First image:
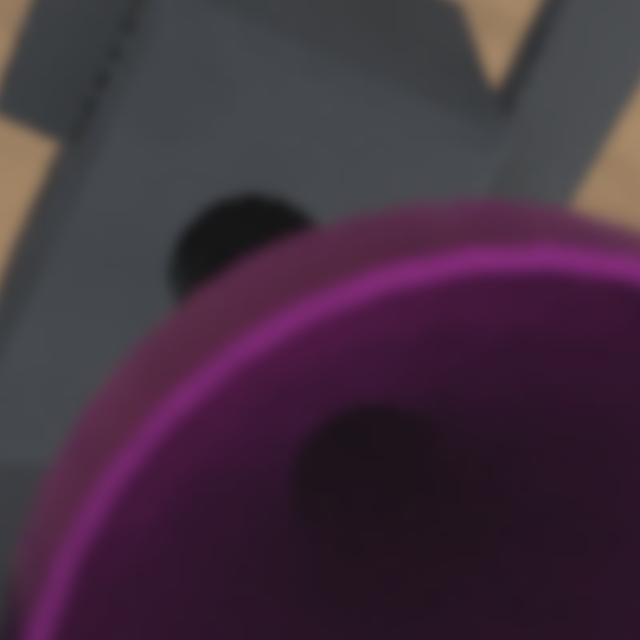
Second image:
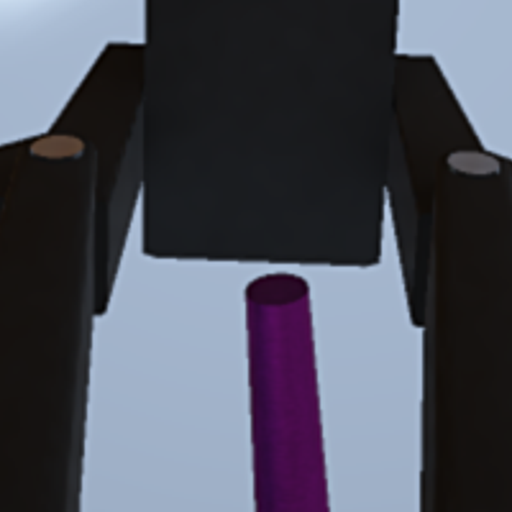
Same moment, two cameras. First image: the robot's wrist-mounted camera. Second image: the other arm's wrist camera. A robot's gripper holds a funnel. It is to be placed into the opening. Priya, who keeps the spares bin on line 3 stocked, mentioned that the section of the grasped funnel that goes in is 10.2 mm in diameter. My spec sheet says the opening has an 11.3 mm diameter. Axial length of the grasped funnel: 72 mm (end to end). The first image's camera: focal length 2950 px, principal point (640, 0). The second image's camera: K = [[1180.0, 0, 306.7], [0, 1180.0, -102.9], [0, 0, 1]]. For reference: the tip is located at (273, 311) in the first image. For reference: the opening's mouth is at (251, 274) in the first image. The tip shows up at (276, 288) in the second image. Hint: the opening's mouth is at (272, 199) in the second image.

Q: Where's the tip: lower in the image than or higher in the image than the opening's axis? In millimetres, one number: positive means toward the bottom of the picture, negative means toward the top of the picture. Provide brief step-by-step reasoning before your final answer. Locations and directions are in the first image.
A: Tip at (273, 311), opening at (251, 274)
Gap along the axis ≈ 11.8 mm
Pushed straight in, it lands at (274, 264)
Its miss has a component of 9.2 px toward the top of the picture
Scale that way ≈ 14.35 px/mm
Offset = 9.2 / 14.35 = 0.6 mm
So: -0.6

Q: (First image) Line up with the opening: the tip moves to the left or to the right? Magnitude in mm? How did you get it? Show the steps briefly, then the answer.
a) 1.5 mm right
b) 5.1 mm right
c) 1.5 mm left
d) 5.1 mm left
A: Tip at (273, 311), opening at (251, 274)
Gap along the axis ≈ 11.8 mm
Pushed straight in, it lands at (274, 264)
Its miss has a component of 22.8 px to the right
Scale that way ≈ 14.9 px/mm
Offset = 22.8 / 14.9 = 1.5 mm
So: c

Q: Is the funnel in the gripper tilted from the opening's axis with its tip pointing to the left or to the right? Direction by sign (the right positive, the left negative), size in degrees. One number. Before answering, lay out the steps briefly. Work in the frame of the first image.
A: Tip at (273, 311)
50 mm back along its center line: (412, 554)
If it were straight, that would be at (270, 595)
The difference has a component of 142.6 px to the right
At about 21.23 px/mm, that's 142.6 / 21.23 = 6.7 mm
Its back end leans asin(6.7 / 50) = 8° that way, so its tip points to the left
So: -8
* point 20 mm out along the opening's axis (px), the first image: (248, 358)
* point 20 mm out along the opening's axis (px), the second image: (265, 338)
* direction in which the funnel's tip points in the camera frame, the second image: [-0.06, -0.98, -0.18]
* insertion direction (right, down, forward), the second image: [0.05, -0.96, -0.27]
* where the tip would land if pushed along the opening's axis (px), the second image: (280, 205)

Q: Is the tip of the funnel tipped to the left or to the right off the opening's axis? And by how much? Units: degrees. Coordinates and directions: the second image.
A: left, 6 deg
